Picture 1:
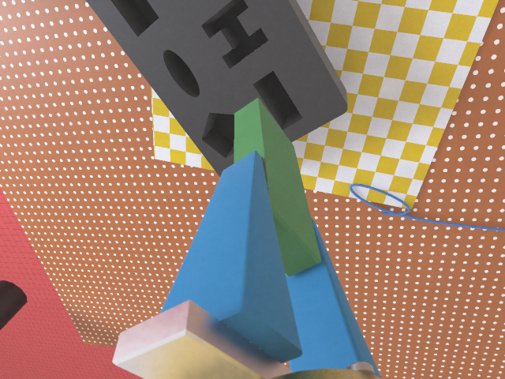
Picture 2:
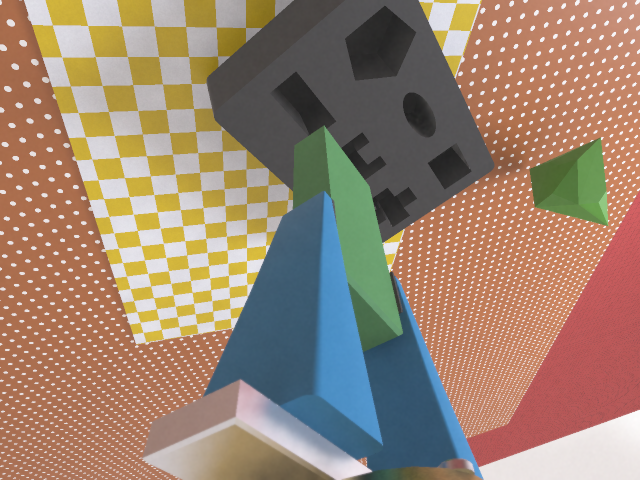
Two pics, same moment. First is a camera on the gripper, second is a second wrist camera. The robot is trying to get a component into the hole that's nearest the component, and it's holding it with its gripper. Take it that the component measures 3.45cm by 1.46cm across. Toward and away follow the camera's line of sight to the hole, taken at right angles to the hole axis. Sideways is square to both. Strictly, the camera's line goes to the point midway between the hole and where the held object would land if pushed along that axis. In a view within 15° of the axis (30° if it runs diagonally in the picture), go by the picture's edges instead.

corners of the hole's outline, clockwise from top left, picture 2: (269, 93), (296, 71), (336, 121), (312, 140)
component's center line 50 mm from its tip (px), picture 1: (272, 186)
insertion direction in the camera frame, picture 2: [-0.27, -0.70, 0.66]
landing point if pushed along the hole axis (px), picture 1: (278, 102)
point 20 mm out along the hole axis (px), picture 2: (315, 129)
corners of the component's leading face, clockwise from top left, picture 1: (237, 112), (257, 99), (290, 144), (271, 155)
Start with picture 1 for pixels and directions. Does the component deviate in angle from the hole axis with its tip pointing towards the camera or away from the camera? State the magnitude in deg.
towards, 2°
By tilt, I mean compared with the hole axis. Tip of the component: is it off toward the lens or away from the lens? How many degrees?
Toward the lens, 2°
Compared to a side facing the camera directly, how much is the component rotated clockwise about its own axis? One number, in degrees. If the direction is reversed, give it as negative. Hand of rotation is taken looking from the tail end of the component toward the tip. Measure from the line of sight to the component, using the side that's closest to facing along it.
-27
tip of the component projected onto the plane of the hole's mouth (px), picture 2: (304, 107)
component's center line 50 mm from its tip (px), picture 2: (341, 238)
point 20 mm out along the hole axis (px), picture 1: (273, 111)
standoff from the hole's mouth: 49.2 mm
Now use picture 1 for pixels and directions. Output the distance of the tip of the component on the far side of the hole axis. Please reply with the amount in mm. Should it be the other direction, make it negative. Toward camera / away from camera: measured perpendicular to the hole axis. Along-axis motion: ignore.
0.4
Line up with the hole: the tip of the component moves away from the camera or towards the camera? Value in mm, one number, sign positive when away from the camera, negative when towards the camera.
-0.4
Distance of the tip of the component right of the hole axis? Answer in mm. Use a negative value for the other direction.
0.5
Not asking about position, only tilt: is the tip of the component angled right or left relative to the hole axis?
left
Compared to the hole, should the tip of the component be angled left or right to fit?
Right.
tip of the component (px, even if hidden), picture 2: (333, 165)
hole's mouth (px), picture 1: (278, 101)
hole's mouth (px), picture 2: (304, 107)
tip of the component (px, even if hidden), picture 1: (265, 129)
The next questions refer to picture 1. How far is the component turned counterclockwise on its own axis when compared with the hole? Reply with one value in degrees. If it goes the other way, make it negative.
-1
